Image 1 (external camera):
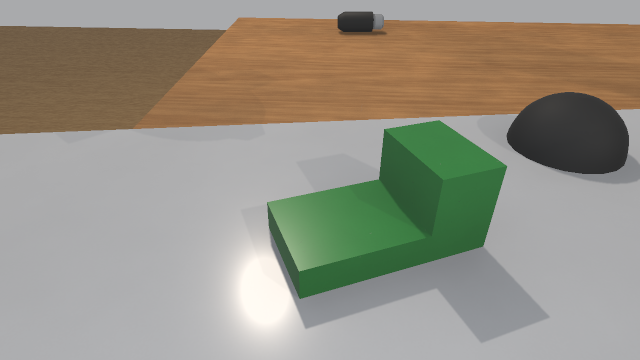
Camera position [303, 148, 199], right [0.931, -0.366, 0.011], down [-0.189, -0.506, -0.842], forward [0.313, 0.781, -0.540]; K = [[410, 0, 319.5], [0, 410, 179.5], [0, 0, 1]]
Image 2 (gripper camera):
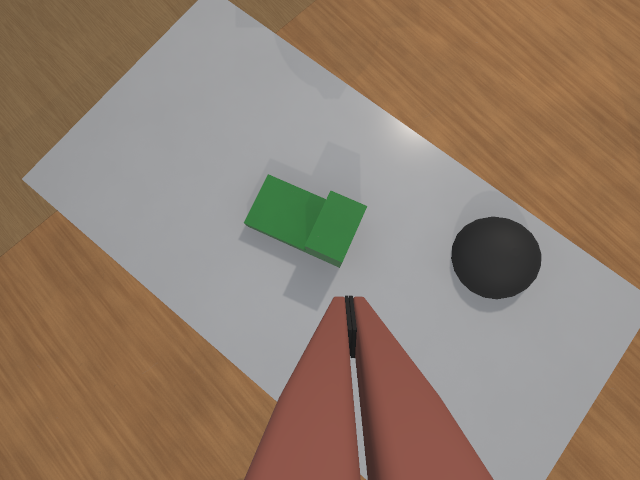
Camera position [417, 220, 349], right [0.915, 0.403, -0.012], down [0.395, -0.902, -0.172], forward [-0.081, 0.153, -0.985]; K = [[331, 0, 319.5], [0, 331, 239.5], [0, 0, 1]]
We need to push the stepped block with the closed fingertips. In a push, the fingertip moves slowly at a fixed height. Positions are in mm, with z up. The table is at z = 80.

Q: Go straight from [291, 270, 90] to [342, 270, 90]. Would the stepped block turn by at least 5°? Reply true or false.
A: false

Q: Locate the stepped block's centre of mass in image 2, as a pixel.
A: [315, 224]
